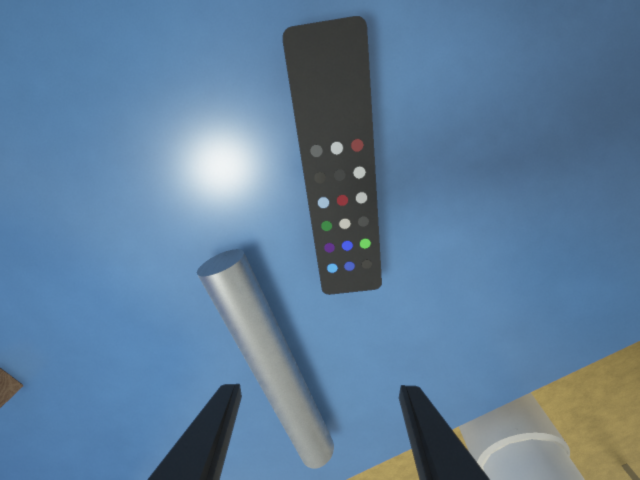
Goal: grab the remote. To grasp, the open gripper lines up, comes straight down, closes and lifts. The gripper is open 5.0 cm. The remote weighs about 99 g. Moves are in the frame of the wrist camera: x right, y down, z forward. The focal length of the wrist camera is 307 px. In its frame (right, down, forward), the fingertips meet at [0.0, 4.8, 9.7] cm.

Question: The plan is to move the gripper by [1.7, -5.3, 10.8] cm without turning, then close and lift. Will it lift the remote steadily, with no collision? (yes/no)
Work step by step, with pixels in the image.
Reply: Open fingertips: [308, 231] and [383, 231]
Their height above the table: 1.5 cm
Way in: clear.
The fingers overlap it by 0.3 cm from their tips.
Width at the pads: 4.4 cm
Once gripped, the pads press on it about 10° from head-on.
Weight: about 99 g
Center of mass: [339, 178], 3.5 cm horizontally from the middle of where it's gripped
The pads can hold that.
Answer: yes

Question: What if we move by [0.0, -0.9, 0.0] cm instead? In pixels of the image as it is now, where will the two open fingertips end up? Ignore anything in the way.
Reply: [241, 361] and [399, 363]

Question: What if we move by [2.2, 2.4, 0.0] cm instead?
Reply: [309, 463] and [467, 465]
